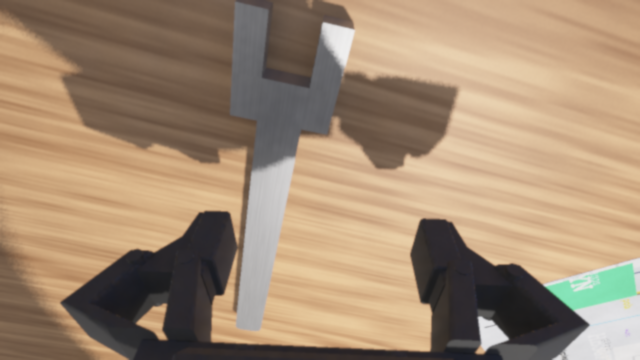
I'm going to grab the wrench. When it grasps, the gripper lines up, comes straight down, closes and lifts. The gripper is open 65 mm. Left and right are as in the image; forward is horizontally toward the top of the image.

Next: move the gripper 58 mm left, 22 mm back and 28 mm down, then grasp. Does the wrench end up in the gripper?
No

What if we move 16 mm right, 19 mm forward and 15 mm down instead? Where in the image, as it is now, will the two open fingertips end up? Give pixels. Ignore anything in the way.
(281, 164) and (462, 171)

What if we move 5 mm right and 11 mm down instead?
(253, 209) and (421, 215)
